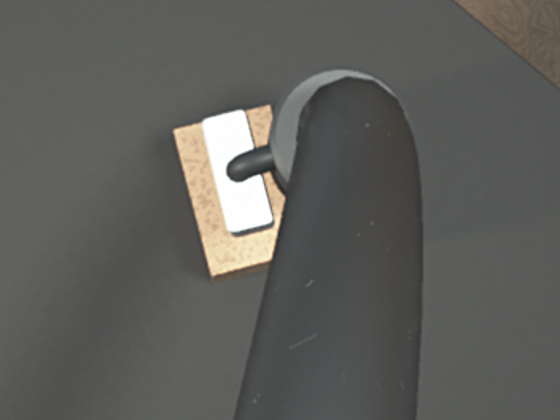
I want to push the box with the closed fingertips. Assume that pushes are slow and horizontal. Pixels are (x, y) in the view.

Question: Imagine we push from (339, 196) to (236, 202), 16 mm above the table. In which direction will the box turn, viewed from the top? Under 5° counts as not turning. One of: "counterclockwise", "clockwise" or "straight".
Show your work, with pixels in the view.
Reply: In the view, it goes mostly left.
The center of mass is at (240, 198). Projected to the push's height, it's at (239, 203).
The push's line passes through the center of mass.
Pushing left, through the center of mass, slides it with almost no turn.
Answer: straight
